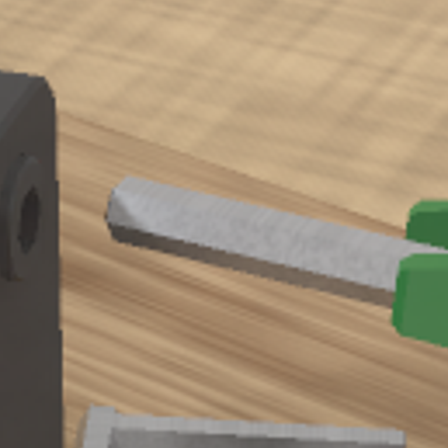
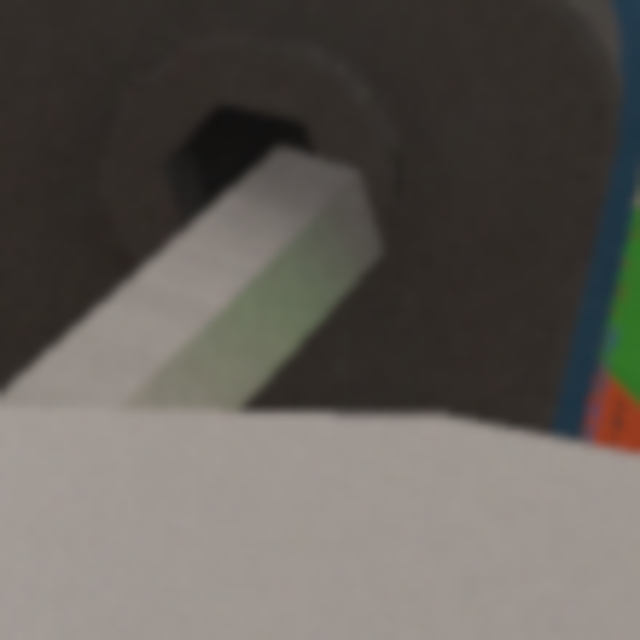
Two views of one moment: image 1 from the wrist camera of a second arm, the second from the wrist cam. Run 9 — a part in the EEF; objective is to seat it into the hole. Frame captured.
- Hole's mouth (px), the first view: x=29, y=220
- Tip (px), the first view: x=117, y=207
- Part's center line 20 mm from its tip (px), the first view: x=275, y=245
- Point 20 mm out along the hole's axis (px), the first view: x=194, y=246
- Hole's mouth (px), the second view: x=246, y=184
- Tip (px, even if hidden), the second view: x=304, y=225
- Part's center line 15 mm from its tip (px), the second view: x=221, y=307
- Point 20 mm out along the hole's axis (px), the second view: x=208, y=312
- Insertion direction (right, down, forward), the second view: [0.10, -0.13, 0.99]
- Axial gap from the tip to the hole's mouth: 9.8 mm
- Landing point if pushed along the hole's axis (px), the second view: x=318, y=166
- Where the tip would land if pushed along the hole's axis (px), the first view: x=37, y=195
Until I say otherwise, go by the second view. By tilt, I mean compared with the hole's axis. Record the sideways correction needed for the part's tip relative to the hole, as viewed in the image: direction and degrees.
Left, 10°
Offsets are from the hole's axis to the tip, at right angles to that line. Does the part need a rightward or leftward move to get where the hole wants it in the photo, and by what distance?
Leftward, 3.1 mm
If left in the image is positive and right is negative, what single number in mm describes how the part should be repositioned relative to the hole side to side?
+3.1 mm
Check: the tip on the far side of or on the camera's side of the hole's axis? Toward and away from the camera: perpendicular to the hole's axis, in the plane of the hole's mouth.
Camera's side
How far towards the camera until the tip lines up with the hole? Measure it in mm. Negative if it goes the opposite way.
-1.7
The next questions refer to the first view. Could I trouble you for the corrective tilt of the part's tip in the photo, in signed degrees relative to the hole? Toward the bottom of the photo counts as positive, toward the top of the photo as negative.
+4°
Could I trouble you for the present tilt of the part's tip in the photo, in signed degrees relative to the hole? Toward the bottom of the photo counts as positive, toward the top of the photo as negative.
-4°
